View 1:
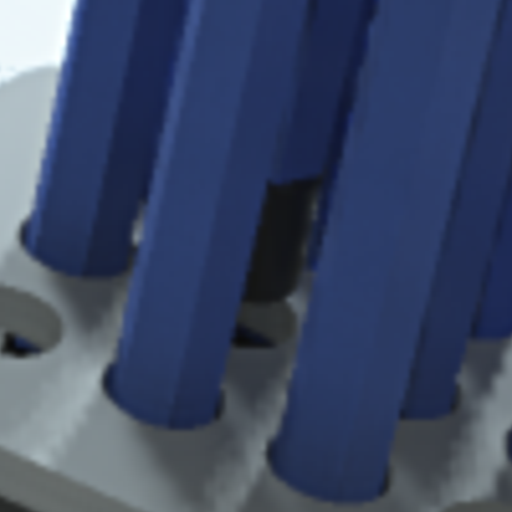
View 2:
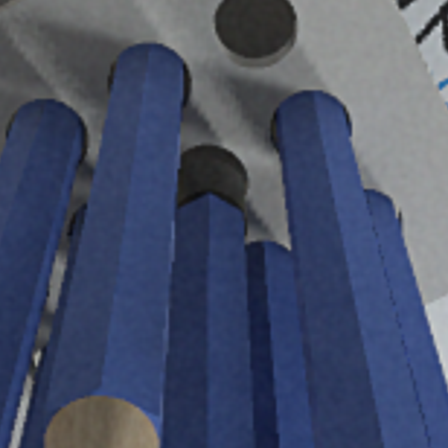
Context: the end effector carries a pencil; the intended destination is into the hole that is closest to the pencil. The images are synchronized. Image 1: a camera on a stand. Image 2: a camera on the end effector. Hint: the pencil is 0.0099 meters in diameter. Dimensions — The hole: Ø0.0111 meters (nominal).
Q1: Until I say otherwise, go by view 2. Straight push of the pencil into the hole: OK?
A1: Yes. It's lined up and straight, so slide it straight in.
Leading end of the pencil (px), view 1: [241, 279]
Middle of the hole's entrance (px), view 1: [236, 312]
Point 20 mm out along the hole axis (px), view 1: [277, 130]
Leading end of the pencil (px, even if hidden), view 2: [208, 191]
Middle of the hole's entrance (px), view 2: [207, 183]
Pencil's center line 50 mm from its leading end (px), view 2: [207, 359]
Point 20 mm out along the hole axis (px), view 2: [207, 238]
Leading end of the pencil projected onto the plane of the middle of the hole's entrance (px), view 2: [208, 182]
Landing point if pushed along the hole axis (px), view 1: [234, 311]
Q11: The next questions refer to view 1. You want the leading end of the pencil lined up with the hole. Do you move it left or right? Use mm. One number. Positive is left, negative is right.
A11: -0.2
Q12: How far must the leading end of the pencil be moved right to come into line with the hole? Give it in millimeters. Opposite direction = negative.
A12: +0.2
